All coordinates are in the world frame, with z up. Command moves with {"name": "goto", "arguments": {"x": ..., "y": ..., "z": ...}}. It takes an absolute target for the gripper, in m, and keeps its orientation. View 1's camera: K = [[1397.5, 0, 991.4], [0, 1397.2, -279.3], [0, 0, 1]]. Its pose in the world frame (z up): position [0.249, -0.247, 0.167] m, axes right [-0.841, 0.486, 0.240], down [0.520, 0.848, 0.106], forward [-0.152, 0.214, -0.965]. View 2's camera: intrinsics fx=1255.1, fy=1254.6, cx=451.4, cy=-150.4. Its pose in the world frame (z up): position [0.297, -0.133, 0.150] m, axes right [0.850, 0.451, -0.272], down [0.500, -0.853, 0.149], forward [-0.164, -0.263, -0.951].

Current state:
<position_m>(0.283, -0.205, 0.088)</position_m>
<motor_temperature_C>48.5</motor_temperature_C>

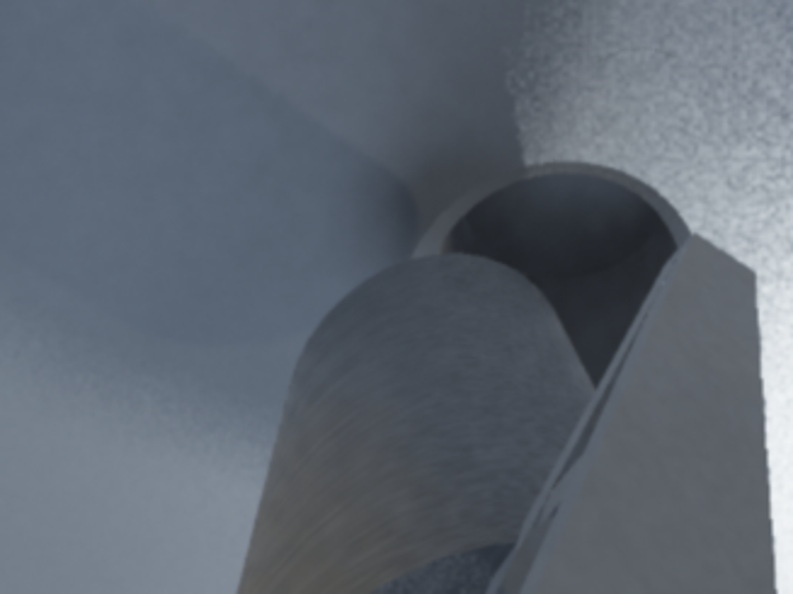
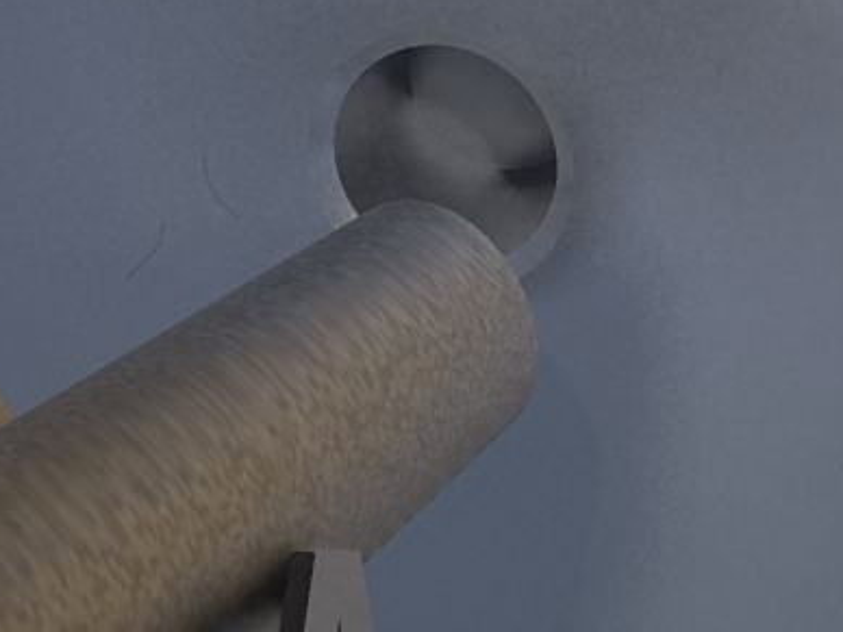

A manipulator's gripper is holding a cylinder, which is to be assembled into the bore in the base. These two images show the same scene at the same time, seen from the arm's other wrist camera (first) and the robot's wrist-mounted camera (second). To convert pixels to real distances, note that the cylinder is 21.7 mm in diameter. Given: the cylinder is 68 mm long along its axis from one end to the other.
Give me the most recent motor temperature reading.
48.5 C
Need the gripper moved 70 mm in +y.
{"name": "goto", "arguments": {"x": 0.283, "y": -0.135, "z": 0.088}}
